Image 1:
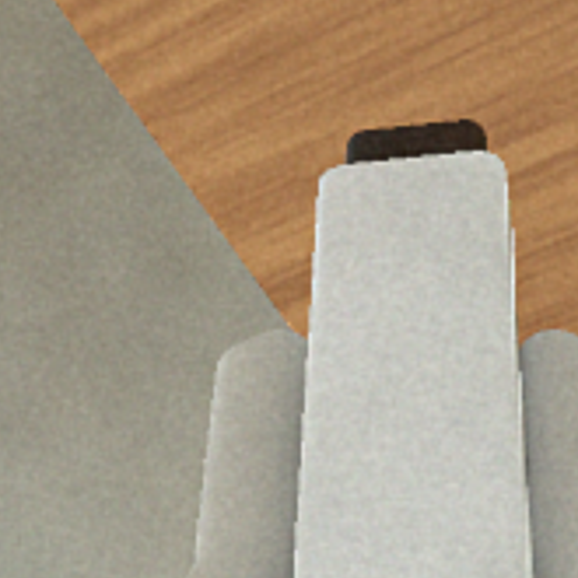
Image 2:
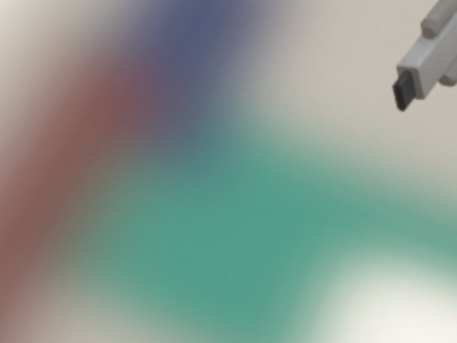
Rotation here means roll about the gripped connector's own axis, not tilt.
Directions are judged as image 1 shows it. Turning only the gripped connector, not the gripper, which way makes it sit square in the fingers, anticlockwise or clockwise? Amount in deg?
7 degrees clockwise
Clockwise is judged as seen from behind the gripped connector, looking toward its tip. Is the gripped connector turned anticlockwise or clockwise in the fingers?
Anticlockwise
